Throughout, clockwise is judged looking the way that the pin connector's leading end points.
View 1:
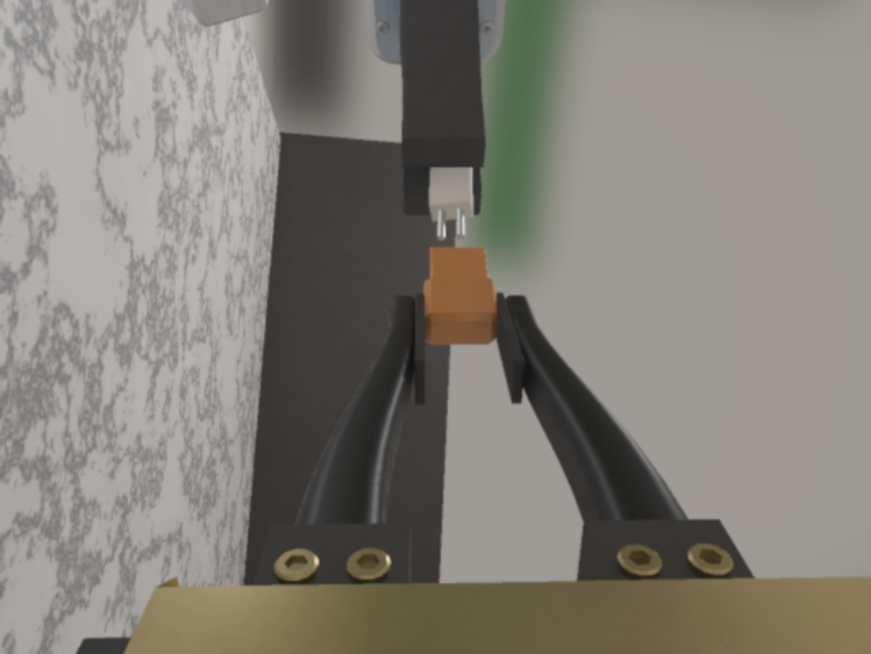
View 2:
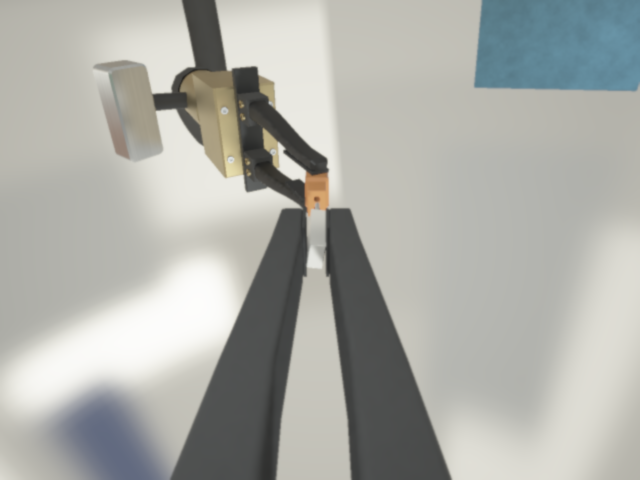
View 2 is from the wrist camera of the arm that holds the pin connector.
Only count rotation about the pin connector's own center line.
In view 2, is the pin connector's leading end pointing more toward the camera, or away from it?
away
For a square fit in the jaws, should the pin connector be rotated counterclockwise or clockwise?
counterclockwise
